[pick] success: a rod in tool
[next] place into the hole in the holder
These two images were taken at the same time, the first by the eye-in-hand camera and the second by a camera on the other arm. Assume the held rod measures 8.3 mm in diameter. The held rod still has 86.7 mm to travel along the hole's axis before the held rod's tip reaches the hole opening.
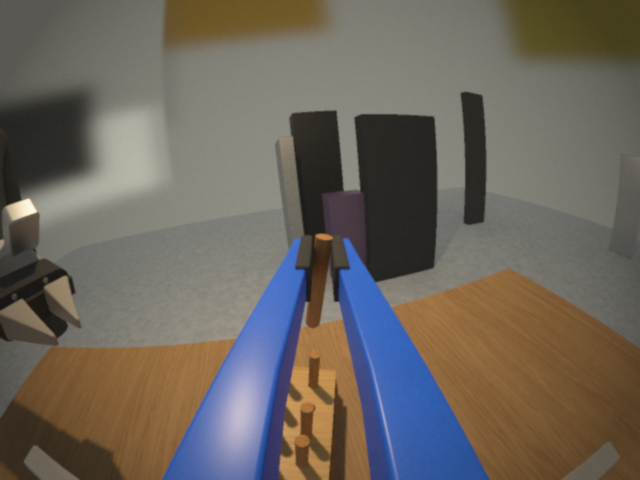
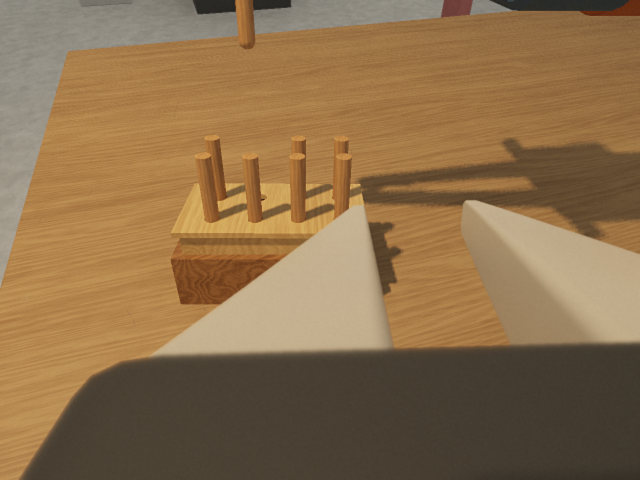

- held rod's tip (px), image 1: (312, 326)
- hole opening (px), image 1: (309, 407)
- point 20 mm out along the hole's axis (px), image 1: (310, 394)
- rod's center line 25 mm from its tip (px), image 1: (317, 290)
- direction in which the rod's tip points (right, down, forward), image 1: [-0.12, 0.93, 0.34]
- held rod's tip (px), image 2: (247, 49)
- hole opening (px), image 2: (259, 197)
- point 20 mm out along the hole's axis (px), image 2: (257, 168)
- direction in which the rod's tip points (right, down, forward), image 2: [-0.01, 0.86, 0.51]
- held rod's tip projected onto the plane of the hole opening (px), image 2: (259, 198)
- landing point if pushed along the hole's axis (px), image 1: (308, 407)
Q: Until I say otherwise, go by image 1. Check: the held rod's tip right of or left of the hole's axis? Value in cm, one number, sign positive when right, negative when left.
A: -0.10
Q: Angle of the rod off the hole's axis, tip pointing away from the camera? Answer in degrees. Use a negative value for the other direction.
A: 0
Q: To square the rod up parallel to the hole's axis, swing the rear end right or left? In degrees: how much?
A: 4 degrees left
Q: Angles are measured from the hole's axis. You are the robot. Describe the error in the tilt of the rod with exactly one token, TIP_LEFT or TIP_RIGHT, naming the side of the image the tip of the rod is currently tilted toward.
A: TIP_LEFT
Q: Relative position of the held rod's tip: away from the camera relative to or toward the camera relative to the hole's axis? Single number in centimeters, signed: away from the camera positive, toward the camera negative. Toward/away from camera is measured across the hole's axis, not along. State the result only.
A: 0.03
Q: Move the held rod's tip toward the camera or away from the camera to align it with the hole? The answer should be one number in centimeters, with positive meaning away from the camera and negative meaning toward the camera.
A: -0.03
